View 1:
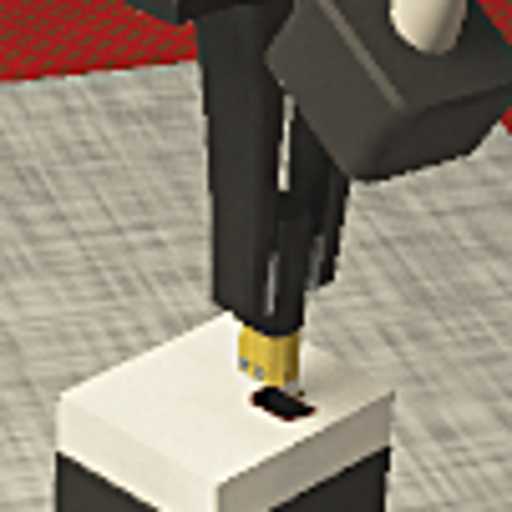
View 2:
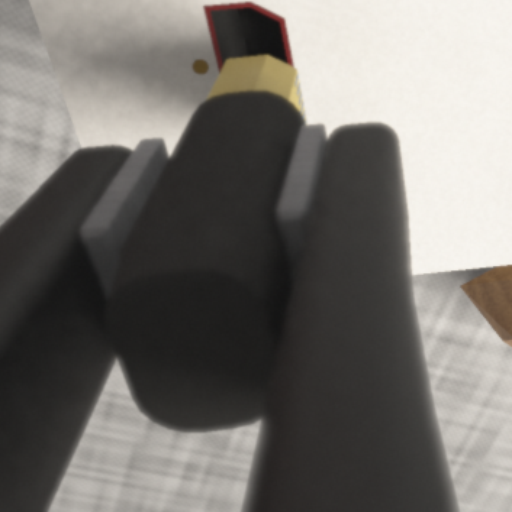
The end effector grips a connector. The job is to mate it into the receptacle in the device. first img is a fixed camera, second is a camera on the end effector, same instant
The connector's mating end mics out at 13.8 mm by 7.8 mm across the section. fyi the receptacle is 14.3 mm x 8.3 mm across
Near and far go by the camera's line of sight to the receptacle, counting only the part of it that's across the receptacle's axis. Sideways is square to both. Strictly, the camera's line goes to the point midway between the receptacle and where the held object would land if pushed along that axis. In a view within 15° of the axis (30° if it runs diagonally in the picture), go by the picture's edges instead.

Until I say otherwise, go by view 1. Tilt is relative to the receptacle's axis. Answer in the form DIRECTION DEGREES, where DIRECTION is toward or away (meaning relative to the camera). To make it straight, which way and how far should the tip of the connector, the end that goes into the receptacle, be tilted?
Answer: toward 2

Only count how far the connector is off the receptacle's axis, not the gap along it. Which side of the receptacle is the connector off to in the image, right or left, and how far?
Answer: Left, 4.3 mm

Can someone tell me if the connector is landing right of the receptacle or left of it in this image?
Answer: It's landing left of it.
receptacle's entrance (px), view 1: [280, 404]
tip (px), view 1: [264, 372]
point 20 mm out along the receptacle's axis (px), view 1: [286, 330]
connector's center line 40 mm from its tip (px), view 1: [275, 221]
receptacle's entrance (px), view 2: [255, 61]
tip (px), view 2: [272, 108]
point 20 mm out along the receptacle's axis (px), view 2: [224, 128]
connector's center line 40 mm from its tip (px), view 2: [209, 315]
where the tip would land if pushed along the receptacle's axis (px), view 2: [281, 82]
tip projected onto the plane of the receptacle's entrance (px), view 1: [261, 402]

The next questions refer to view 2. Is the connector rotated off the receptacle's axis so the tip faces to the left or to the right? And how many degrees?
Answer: left, 1°

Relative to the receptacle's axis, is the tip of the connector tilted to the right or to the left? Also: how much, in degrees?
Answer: left, 1°

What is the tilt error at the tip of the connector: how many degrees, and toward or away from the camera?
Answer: 2° away from the camera

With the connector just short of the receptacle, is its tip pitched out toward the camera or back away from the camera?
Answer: Back away from the camera
